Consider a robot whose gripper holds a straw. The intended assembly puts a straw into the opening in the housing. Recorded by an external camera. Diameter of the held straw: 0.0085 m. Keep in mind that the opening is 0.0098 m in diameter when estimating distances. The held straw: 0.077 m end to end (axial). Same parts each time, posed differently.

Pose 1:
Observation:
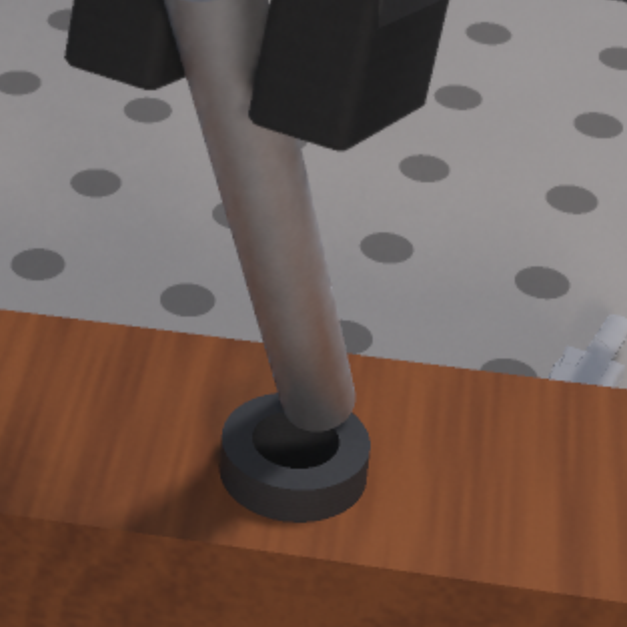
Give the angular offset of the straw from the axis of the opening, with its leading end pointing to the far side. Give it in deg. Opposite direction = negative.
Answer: 23.7
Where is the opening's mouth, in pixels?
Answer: (295, 439)

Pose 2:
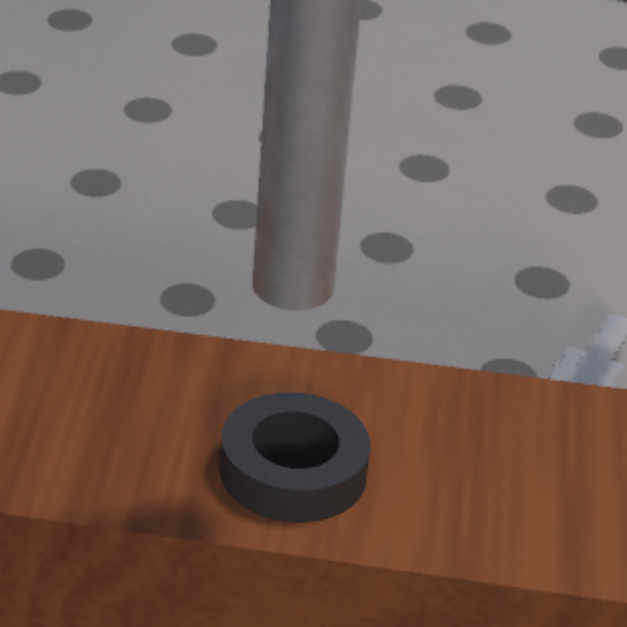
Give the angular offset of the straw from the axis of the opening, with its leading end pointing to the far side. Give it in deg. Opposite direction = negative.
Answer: 0.0
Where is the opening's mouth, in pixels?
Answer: (295, 439)

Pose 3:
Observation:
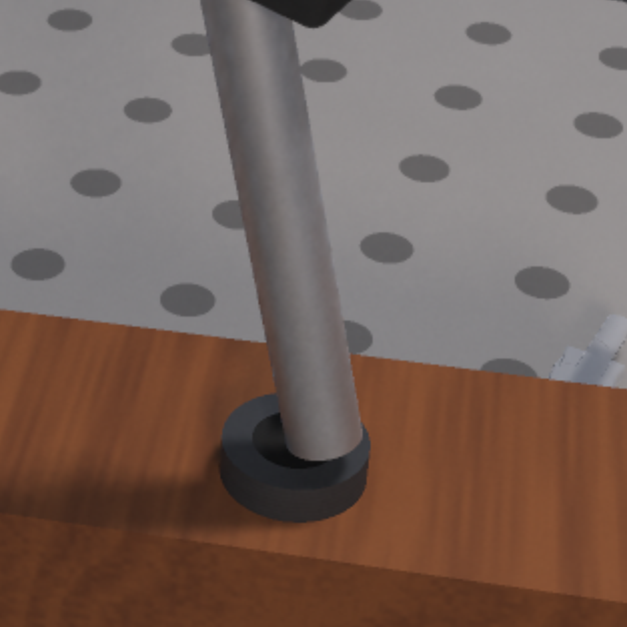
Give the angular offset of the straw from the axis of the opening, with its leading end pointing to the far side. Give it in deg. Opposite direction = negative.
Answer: -4.6
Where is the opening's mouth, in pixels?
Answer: (295, 439)

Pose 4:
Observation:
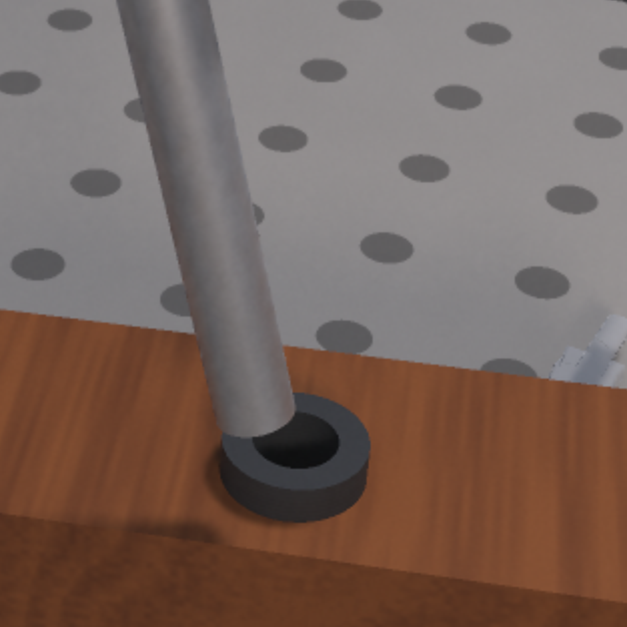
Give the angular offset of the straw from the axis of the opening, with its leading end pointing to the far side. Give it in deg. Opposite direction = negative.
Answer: -5.4
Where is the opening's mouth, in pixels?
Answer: (295, 439)

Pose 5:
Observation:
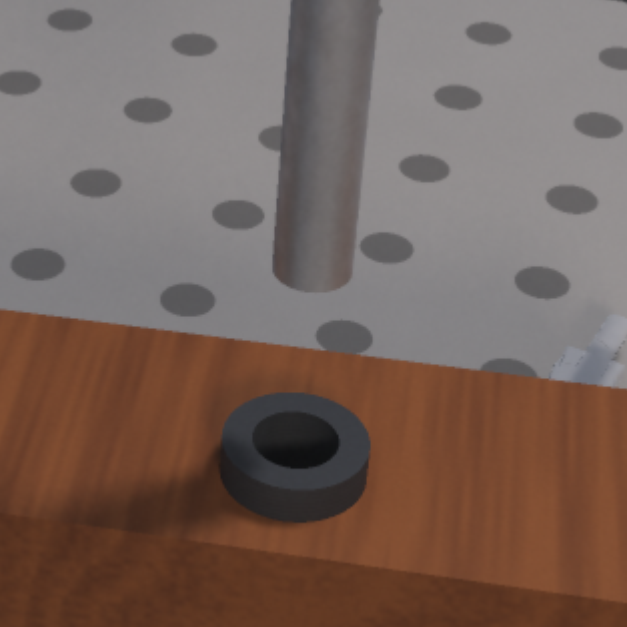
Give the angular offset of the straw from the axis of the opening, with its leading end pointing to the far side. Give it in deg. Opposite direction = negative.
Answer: 0.0
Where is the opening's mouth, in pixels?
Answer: (295, 439)

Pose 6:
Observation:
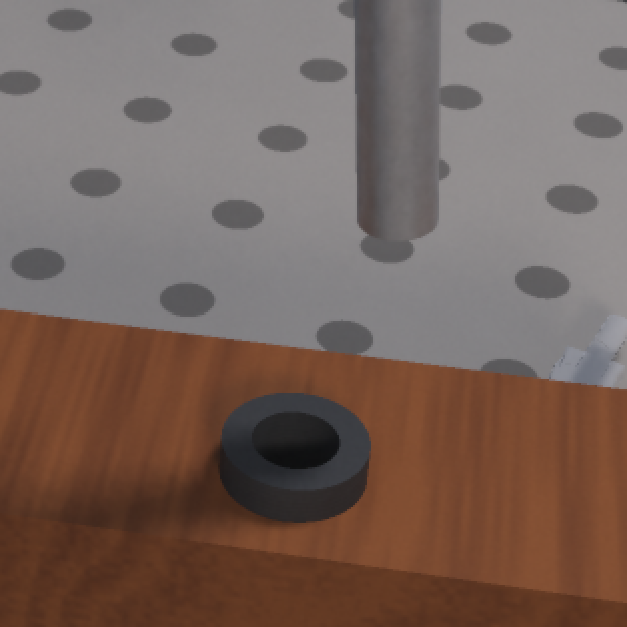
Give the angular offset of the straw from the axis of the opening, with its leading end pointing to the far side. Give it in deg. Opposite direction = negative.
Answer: -1.7
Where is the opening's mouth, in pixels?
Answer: (295, 439)

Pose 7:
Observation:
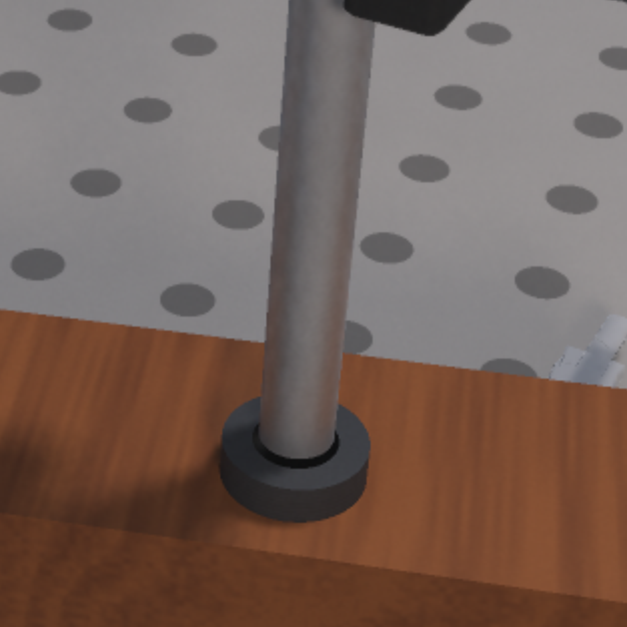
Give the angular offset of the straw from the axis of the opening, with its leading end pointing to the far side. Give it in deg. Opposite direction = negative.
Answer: 0.0
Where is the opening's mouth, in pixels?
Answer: (295, 439)

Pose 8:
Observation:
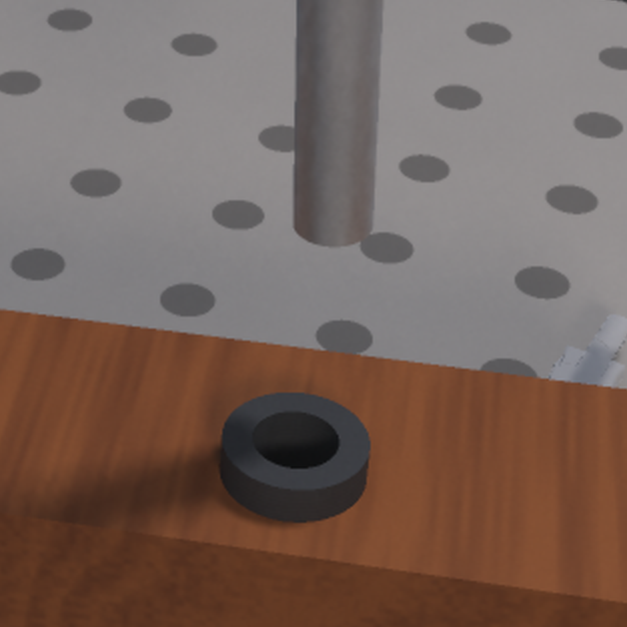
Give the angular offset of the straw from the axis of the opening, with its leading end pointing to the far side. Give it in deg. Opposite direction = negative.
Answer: 1.4
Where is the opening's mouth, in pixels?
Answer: (295, 439)
